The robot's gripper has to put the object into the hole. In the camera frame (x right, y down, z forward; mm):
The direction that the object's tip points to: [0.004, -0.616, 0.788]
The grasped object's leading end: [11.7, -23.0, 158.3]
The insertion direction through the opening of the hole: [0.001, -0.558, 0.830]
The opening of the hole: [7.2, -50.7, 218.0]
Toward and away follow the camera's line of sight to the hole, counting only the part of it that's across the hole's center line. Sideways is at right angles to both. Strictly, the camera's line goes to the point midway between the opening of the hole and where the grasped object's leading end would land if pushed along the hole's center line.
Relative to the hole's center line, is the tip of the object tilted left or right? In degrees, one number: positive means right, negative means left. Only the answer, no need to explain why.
1
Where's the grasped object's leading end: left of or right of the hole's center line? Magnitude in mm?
right, 5.8 mm
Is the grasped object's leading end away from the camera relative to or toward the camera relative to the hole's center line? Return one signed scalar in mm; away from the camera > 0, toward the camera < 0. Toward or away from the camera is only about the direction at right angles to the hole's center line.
-9.7
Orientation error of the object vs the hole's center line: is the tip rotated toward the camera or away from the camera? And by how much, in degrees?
toward, 4 degrees
